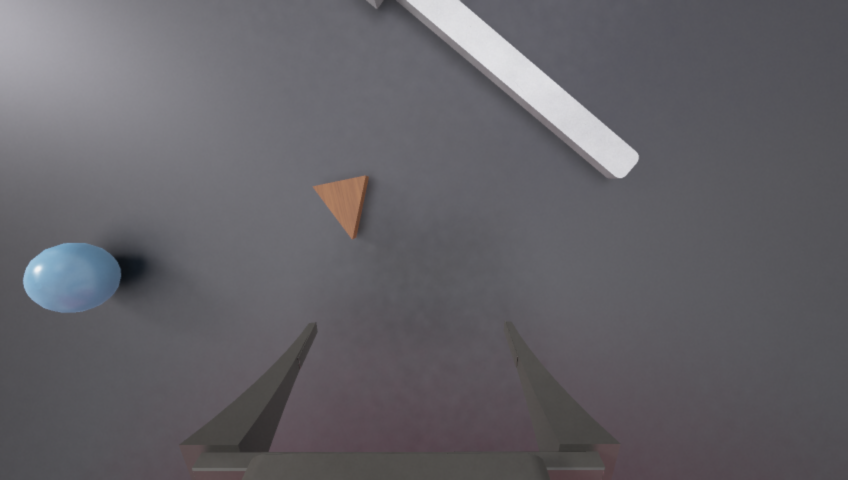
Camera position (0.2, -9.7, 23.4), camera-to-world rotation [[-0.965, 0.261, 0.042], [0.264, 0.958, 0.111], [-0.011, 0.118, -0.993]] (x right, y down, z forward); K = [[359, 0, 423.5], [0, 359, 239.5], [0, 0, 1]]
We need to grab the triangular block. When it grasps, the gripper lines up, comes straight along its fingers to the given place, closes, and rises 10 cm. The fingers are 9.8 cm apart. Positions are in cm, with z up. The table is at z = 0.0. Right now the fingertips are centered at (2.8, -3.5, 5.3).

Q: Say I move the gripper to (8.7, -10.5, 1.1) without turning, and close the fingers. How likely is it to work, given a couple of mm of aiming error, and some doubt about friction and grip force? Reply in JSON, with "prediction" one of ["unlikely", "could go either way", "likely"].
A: {"prediction": "could go either way"}

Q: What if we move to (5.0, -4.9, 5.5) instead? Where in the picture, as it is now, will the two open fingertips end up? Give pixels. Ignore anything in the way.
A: (267, 313) and (456, 311)

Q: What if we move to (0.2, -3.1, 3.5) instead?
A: (371, 310) and (543, 309)
